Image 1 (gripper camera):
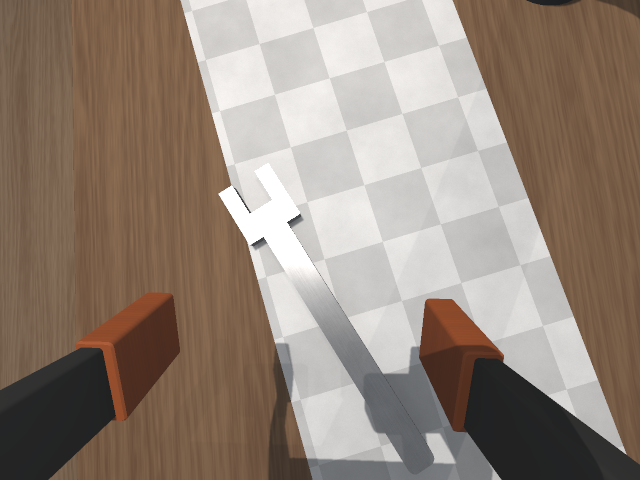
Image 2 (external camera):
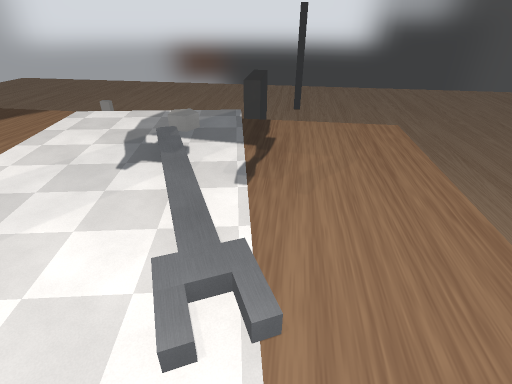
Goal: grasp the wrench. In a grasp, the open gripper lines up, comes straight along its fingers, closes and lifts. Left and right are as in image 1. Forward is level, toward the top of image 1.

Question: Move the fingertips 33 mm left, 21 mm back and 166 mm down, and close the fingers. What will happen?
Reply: A finger hits the wrench on the way in.

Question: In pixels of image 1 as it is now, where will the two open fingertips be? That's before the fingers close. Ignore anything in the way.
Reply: (232, 313) and (327, 315)

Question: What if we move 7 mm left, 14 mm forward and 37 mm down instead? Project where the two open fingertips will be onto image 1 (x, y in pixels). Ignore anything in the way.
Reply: (203, 281) and (382, 285)

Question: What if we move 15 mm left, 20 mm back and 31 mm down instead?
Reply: (176, 354) and (366, 359)

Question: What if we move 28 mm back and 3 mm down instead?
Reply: (177, 401) and (421, 409)
